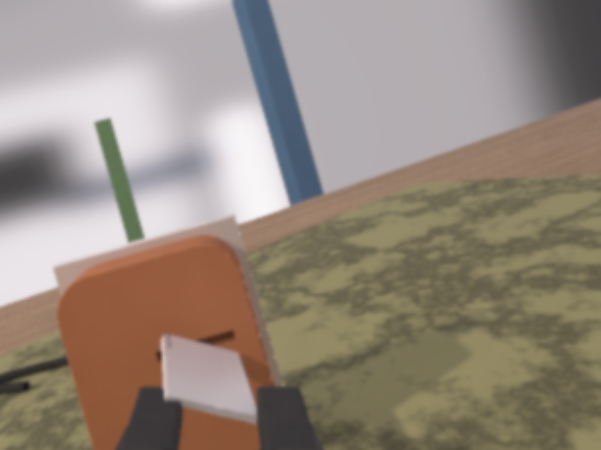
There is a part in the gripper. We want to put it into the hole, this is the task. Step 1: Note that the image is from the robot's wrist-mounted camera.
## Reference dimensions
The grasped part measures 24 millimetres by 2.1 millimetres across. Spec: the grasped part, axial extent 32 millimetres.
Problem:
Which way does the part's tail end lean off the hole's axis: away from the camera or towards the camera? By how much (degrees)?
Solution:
away, 4.4°

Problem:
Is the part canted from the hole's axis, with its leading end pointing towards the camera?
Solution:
yes

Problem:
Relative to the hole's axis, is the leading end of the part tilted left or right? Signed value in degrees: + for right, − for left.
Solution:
-8.2

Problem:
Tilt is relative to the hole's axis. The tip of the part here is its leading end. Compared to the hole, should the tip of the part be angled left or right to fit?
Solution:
Right.

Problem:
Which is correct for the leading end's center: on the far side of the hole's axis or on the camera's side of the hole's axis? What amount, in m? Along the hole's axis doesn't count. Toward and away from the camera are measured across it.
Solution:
camera's side, 0.001 m

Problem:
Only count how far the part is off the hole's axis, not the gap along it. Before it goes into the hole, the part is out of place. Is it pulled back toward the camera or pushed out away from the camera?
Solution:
Pulled back

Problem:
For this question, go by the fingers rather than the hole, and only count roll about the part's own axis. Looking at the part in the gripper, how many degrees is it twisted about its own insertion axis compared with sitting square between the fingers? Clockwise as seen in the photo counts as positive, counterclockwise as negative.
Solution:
18.7°

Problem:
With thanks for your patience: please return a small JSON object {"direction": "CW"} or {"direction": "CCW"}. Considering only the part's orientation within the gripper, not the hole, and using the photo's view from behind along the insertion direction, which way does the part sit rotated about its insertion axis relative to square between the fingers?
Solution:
{"direction": "CW"}

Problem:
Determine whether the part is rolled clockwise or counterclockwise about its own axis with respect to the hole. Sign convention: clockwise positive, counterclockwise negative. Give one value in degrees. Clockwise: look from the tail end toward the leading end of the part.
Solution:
34.3
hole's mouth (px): [195, 346]
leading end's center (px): [200, 345]
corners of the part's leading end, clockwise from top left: [163, 332], [237, 352], [235, 358], [161, 339]
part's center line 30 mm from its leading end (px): [211, 405]
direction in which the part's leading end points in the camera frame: [-0.13, -0.09, 0.99]
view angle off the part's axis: 27.8°
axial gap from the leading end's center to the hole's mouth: 0.003 m
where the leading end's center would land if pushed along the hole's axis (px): [200, 341]
